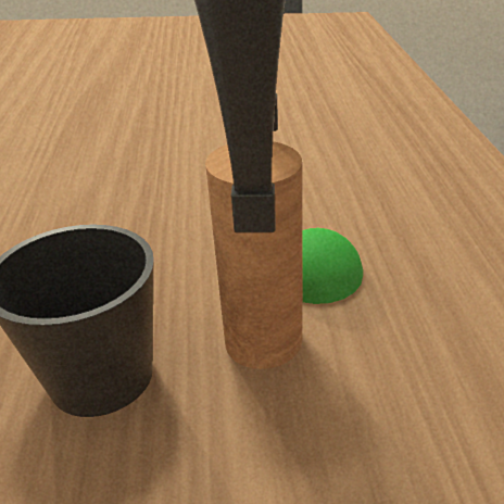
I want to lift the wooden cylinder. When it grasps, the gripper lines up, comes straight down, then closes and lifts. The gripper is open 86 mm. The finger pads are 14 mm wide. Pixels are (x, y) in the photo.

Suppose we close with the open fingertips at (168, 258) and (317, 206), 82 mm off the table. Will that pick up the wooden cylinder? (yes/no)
yes
